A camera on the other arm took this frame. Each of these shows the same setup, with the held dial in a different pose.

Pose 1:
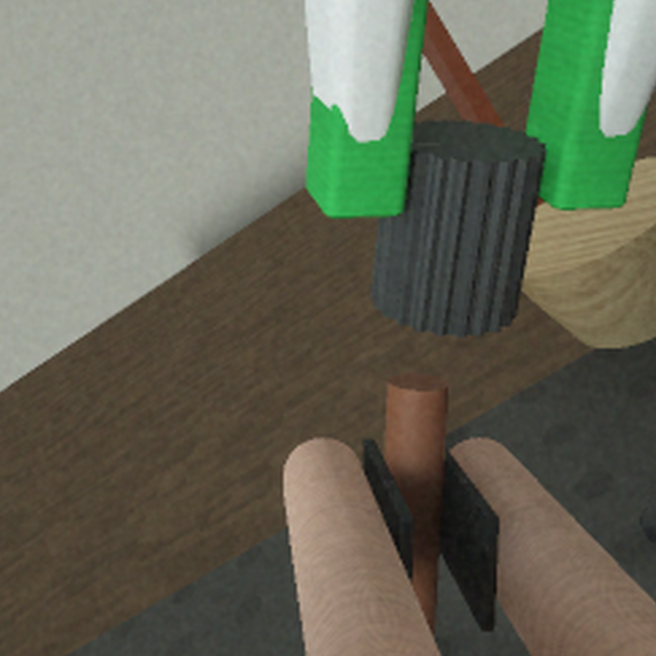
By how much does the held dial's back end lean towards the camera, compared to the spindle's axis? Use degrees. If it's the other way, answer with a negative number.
14
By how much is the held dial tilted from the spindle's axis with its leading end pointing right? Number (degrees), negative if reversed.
-4

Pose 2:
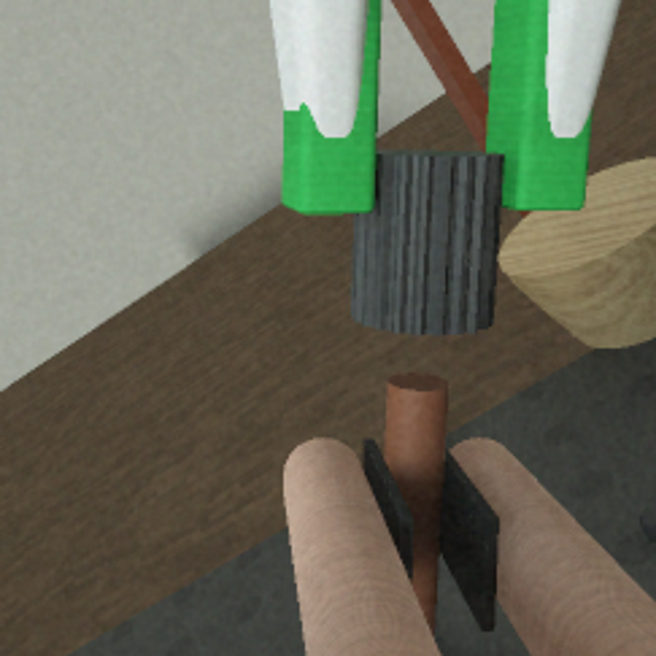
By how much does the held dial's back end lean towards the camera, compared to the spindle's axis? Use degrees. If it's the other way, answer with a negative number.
0
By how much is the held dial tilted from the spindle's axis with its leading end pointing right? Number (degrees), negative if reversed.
0
